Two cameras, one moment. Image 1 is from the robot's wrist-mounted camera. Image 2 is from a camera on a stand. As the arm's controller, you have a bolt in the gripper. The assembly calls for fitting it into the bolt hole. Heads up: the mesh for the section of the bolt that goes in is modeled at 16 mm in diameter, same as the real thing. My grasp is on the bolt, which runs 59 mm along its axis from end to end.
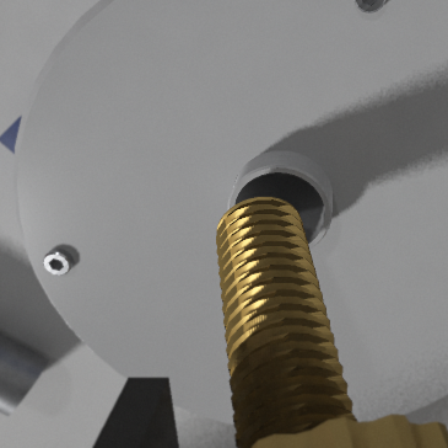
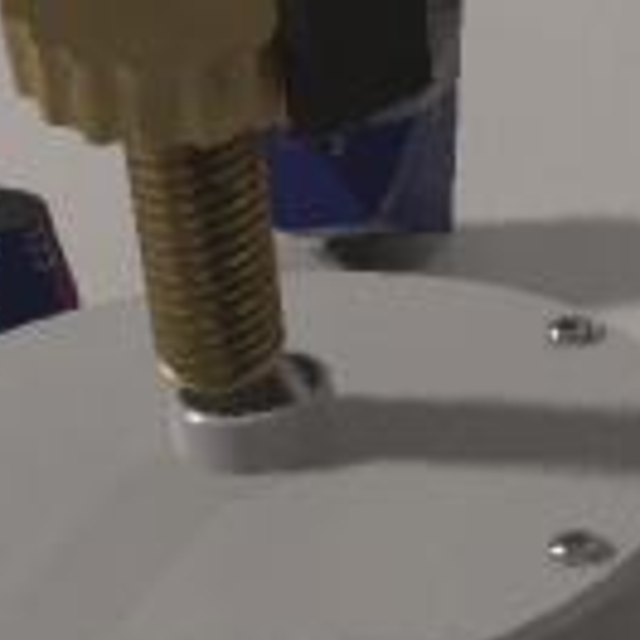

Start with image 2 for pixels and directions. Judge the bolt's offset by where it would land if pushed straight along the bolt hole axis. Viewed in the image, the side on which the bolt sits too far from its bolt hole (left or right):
Left
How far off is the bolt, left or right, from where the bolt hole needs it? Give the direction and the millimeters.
2.9 mm left
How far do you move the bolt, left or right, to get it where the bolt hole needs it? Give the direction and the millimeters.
2.9 mm right
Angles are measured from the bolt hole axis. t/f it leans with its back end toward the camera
true
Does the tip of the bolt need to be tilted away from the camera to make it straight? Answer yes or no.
no
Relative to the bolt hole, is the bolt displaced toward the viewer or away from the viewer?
Away from the viewer
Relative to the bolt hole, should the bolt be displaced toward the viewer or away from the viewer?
Toward the viewer
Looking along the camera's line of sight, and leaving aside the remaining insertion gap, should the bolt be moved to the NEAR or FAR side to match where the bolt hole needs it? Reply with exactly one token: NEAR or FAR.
NEAR
